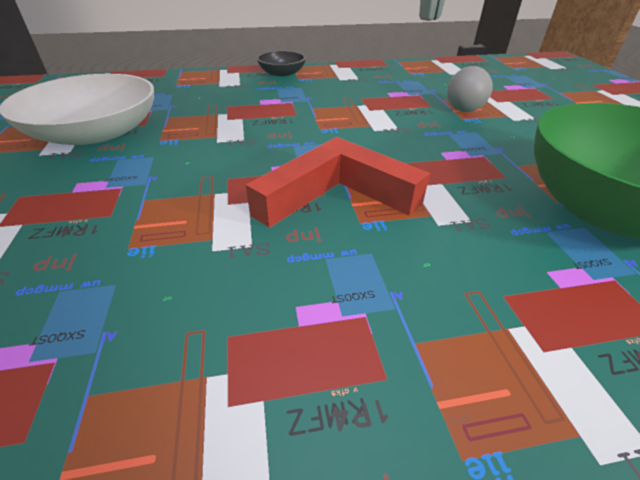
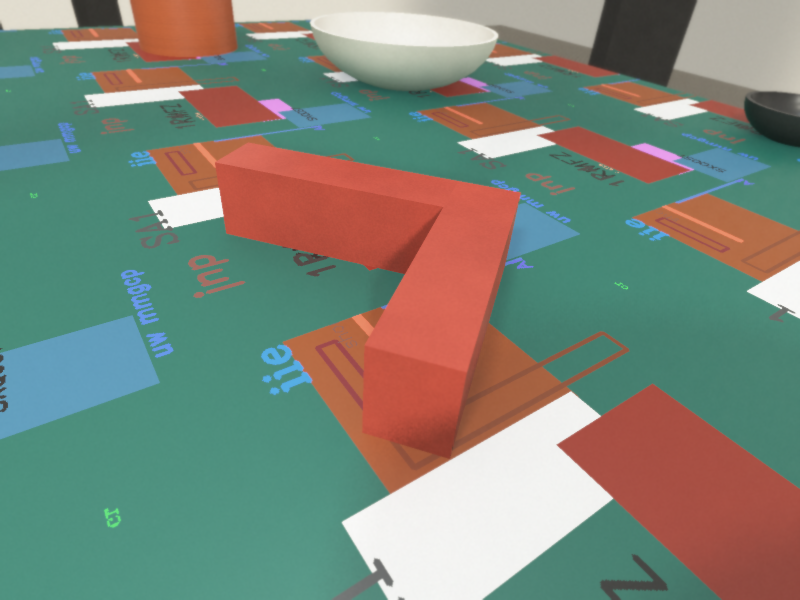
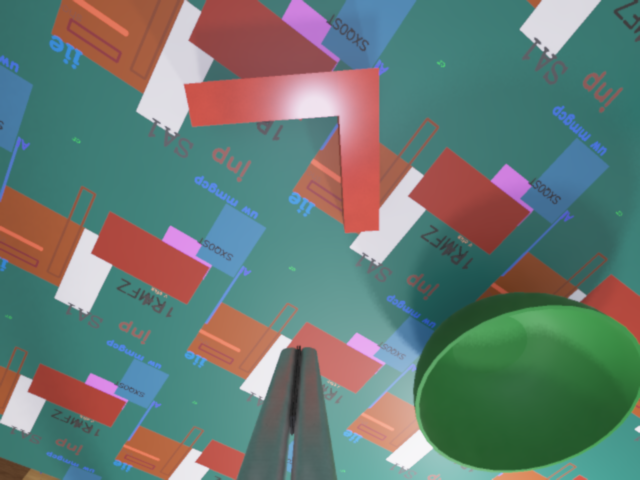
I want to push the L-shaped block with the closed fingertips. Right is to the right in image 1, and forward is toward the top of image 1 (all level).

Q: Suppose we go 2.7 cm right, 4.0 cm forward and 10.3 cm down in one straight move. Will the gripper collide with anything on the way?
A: No
